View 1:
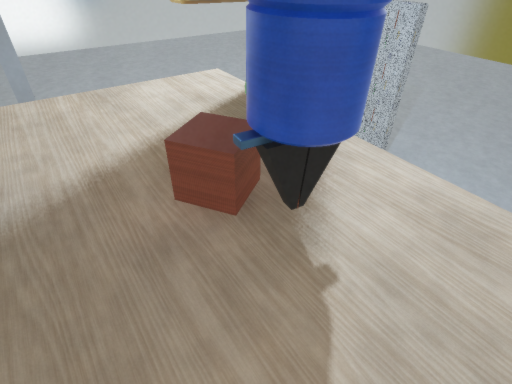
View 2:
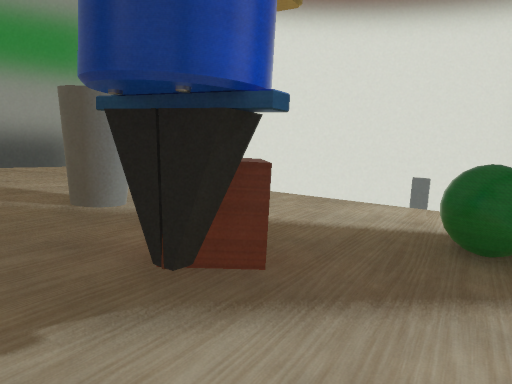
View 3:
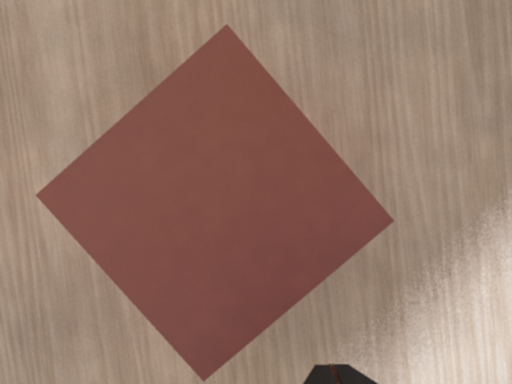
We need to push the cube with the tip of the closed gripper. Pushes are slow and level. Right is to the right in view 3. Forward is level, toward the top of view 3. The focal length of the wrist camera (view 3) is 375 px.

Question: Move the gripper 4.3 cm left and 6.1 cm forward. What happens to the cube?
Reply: It slides, and turns clockwise by about 40° (seen from above).

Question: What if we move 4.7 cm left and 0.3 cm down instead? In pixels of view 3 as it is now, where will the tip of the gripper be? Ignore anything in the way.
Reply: (188, 373)

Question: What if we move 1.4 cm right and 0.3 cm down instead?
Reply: (371, 373)

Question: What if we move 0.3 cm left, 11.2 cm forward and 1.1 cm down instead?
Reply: (319, 39)
